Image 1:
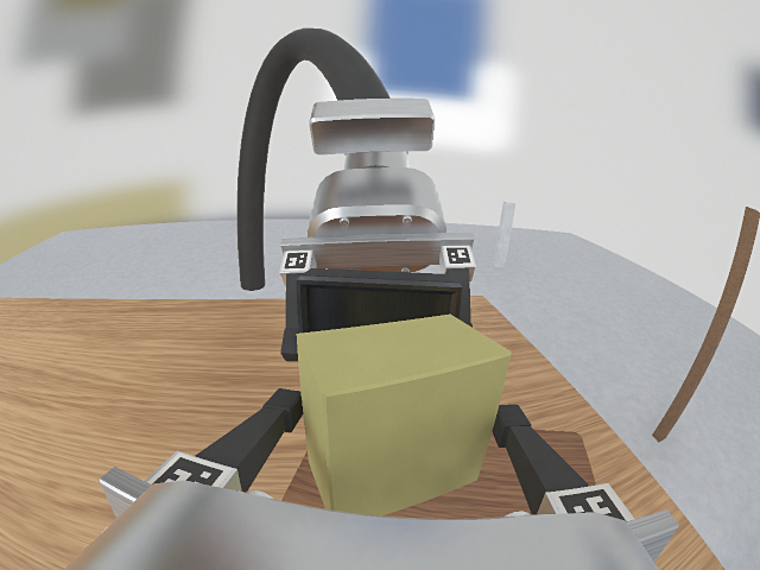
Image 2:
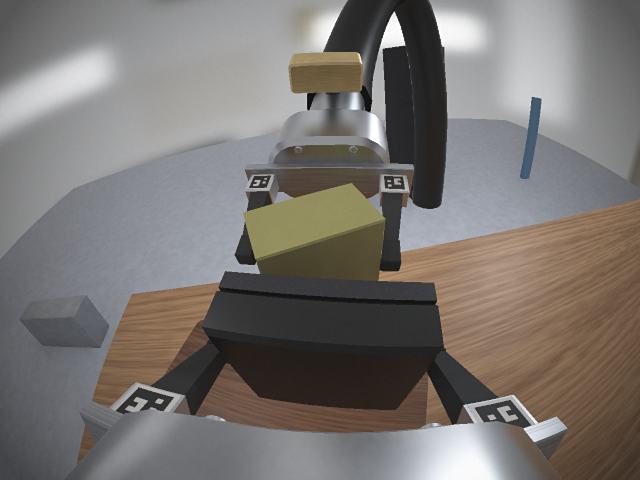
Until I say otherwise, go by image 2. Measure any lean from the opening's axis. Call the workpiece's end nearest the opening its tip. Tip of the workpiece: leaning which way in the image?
Right

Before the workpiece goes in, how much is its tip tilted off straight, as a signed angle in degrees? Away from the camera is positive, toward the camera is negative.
-4°

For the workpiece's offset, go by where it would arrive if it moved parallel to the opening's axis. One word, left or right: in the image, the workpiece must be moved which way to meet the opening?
right

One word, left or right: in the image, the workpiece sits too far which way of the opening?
left

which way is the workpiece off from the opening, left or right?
left
